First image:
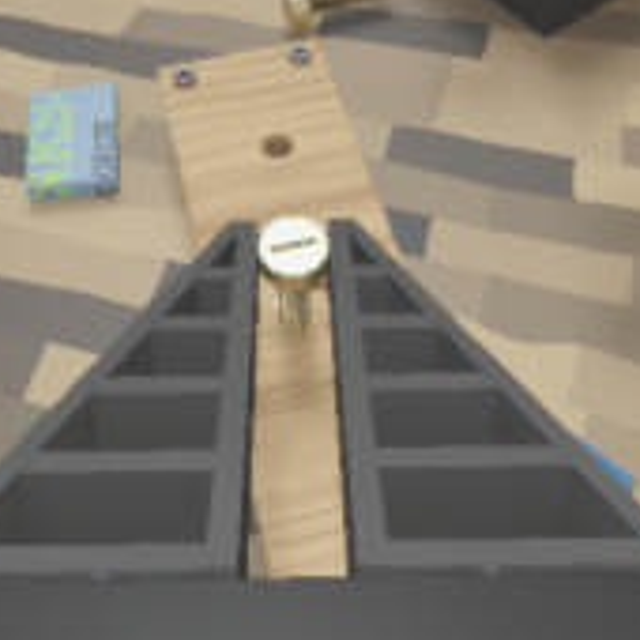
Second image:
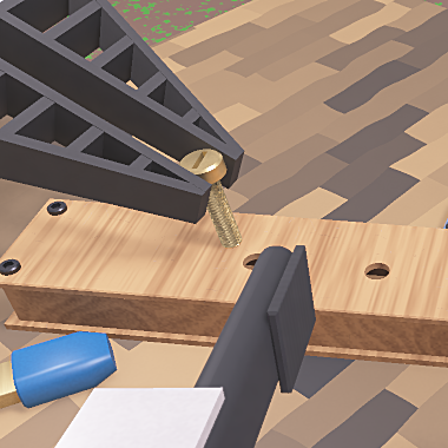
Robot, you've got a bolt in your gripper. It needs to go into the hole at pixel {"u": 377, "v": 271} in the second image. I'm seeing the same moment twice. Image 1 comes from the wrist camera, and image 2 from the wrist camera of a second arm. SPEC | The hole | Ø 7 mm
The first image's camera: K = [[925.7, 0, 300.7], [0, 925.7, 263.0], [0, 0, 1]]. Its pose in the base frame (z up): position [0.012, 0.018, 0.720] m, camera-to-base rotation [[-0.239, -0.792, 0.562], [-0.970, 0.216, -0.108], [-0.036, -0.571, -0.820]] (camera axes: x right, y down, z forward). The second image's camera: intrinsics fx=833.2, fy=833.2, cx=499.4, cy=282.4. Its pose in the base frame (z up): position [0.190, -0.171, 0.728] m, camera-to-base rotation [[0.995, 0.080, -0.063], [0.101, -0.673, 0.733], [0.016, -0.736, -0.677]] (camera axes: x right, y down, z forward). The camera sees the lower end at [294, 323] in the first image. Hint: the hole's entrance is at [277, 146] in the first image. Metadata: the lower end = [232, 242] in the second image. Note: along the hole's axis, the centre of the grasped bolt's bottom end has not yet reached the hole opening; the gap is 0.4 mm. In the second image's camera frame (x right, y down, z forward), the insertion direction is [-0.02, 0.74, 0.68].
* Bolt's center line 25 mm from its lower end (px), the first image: [293, 254]
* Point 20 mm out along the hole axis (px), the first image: [271, 76]
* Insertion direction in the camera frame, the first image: [0.04, 0.57, 0.82]
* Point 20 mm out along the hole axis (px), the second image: [370, 213]
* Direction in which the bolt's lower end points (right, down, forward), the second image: [0.09, 0.73, 0.68]
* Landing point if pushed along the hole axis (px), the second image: [232, 243]
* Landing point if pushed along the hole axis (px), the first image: [294, 324]

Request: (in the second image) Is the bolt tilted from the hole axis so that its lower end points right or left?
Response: Right

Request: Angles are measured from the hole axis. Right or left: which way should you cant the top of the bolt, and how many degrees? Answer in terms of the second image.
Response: Right, 6 degrees

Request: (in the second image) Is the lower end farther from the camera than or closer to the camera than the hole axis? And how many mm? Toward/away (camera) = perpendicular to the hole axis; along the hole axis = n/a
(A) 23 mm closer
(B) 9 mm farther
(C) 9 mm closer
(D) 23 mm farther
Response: D

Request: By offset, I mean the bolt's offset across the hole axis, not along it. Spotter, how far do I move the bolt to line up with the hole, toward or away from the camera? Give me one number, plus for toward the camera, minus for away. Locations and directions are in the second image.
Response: +23 mm

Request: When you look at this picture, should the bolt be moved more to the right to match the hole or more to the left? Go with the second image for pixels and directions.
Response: right

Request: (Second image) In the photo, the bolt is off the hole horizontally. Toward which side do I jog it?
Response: The right side
